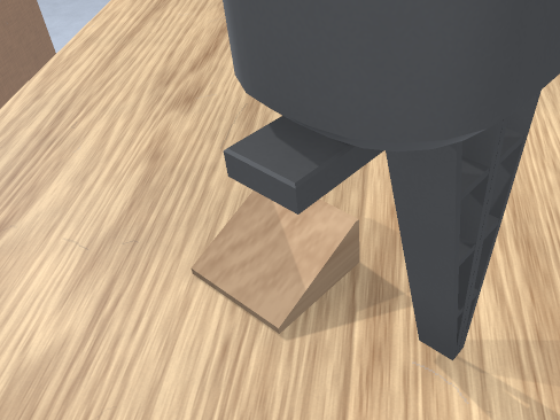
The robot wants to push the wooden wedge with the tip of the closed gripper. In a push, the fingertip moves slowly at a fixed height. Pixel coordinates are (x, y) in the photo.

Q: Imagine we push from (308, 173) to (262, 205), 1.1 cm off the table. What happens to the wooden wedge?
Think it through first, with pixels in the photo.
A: In the photo, it goes mostly left.
The center of mass is at (285, 245). Projected to the push's height, it's at (284, 239).
The push's line passes above the center of mass.
Pushing left, above the center of mass, turns it counterclockwise.
Answer: It slides, and turns counterclockwise by about 20° (seen from above).
